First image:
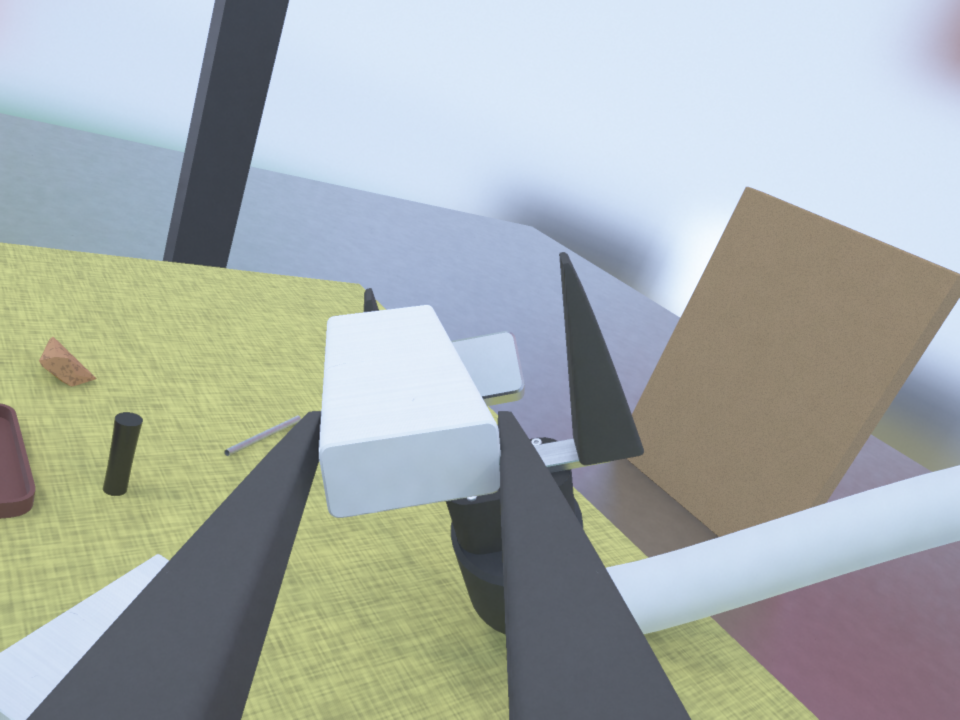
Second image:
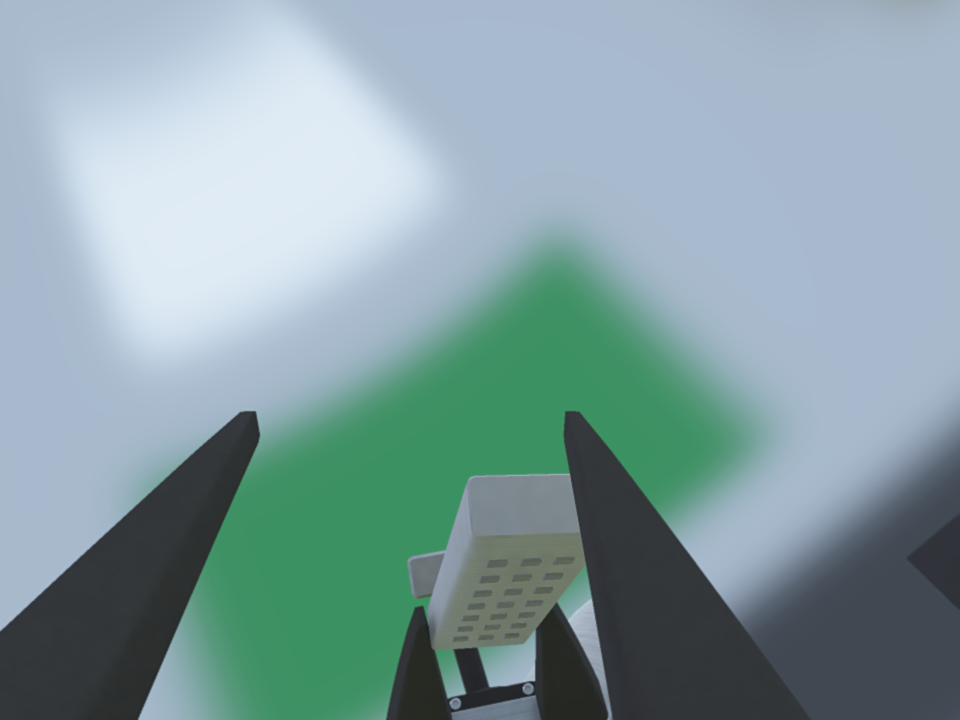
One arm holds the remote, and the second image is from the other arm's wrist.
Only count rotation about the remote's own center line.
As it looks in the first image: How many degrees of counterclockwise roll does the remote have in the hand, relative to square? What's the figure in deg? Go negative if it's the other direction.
5
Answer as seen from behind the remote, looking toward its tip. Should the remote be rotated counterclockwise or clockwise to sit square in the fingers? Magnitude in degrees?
5 deg clockwise
